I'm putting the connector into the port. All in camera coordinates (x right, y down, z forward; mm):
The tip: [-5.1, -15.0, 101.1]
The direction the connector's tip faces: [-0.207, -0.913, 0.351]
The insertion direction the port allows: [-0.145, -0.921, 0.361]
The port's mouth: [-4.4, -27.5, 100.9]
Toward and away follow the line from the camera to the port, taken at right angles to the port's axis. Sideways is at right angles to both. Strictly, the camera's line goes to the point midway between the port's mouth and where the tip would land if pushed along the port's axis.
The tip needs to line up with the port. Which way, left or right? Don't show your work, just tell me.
Right
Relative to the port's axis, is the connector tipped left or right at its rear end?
Right
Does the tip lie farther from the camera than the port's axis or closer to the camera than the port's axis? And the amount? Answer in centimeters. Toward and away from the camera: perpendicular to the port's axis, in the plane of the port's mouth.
Farther, 0.5 cm
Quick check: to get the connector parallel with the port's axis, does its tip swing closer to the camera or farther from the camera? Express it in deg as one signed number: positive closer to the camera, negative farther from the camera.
-1
